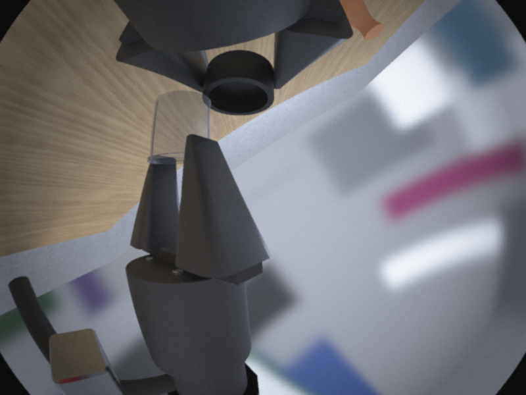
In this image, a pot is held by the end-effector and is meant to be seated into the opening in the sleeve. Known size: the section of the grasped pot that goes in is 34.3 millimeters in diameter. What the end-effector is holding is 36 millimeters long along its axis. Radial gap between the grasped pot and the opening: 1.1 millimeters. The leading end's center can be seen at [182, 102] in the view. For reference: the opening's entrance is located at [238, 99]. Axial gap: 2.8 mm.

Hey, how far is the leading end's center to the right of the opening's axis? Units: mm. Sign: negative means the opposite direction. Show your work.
Leading end at [182, 102], opening at [238, 99]
Gap along the axis ≈ 2.8 mm
Pushed straight in, it lands at [183, 98]
Its miss has a component of 54.4 px to the left
Scale that way ≈ 1.63 px/mm
Offset = 54.4 / 1.63 = 33.4 mm
So: -33.4
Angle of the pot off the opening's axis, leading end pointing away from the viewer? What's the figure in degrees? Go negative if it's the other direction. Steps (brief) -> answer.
Leading end at [182, 102]
30 mm back along its center line: [180, 150]
If it were straight, that would be at [176, 148]
The difference has a component of 2.3 px away from the viewer
At about 0.55 px/mm, that's 2.3 / 0.55 = 4.2 mm
Its tail end leans asin(4.2 / 30) = 8° that way, so its leading end points toward the viewer
So: -8
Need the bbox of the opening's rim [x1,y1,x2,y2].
[208, 81, 267, 113]
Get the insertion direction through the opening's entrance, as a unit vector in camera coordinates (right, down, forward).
[0.00, -1.00, 0.06]
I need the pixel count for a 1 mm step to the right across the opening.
1.6
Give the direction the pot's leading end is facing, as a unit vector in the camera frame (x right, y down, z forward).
[-0.02, -1.00, -0.10]
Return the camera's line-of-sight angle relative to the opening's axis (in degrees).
57 deg
